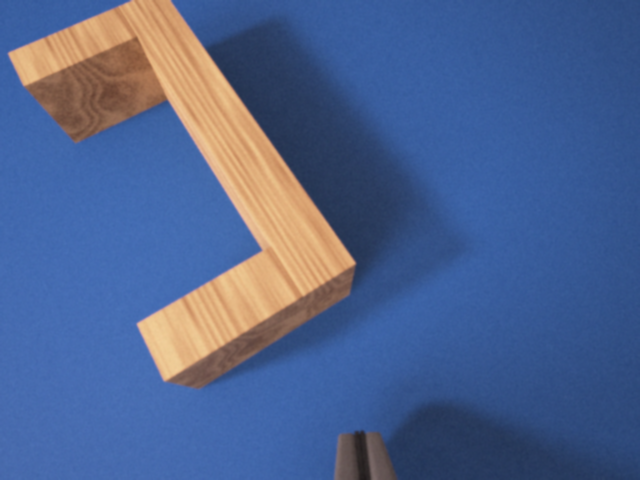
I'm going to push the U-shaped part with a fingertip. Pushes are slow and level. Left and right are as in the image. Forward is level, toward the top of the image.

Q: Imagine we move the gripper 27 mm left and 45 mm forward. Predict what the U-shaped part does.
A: It slides along with almost no turn.
